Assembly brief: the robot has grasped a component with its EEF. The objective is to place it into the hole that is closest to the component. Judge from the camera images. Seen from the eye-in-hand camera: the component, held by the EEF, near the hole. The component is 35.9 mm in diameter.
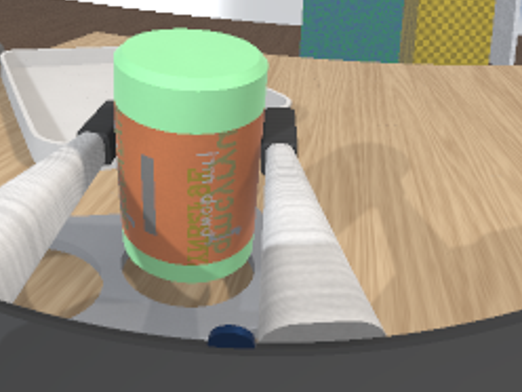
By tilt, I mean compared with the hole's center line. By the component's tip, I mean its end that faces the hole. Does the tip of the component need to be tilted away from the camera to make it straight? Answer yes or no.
no
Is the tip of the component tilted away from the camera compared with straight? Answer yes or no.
yes
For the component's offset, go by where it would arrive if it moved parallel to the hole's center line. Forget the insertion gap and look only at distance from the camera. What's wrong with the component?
Too far from the camera.
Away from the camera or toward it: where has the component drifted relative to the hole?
Away from it
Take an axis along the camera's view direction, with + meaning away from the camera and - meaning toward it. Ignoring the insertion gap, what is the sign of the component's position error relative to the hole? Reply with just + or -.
+
